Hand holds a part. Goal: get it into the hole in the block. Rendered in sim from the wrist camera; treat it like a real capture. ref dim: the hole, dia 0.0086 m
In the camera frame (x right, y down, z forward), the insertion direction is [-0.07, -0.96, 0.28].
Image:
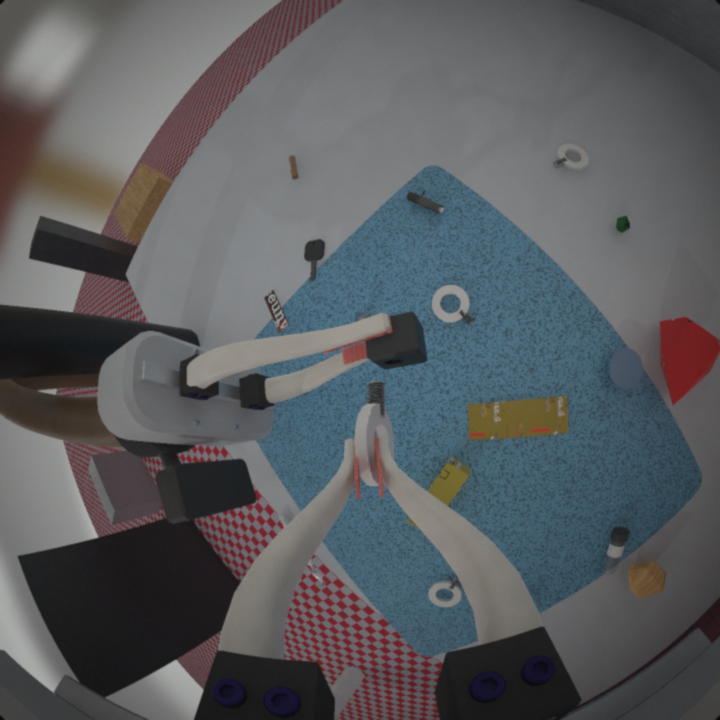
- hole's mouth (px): (393, 362)
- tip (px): (376, 383)
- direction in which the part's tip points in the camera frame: [0.00, -0.93, 0.37]
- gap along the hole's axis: 10 mm
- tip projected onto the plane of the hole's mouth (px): (374, 363)

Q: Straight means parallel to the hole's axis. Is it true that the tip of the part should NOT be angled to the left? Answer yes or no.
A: no

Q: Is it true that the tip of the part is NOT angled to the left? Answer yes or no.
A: yes

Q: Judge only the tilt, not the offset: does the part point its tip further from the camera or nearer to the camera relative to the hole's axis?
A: further
